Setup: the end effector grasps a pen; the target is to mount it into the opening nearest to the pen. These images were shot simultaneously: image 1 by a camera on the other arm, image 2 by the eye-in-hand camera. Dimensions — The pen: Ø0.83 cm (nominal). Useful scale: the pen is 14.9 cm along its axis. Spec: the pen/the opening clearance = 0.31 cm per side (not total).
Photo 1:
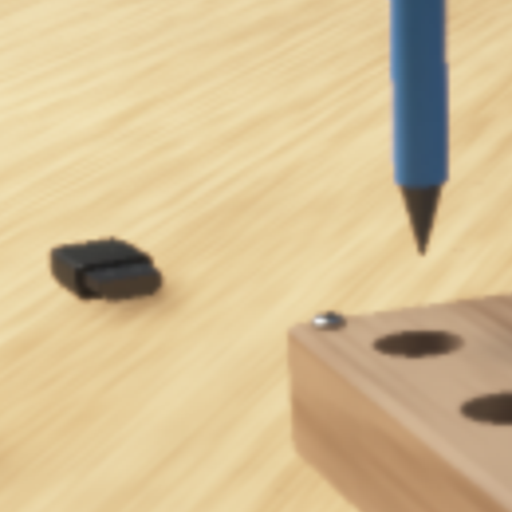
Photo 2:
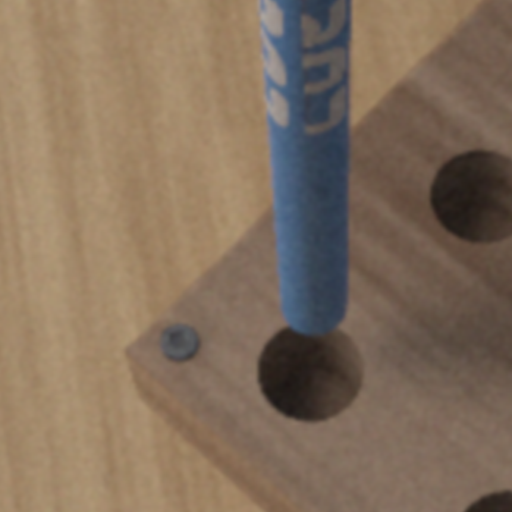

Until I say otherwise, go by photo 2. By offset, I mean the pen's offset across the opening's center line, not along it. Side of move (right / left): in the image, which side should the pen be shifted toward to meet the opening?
Left
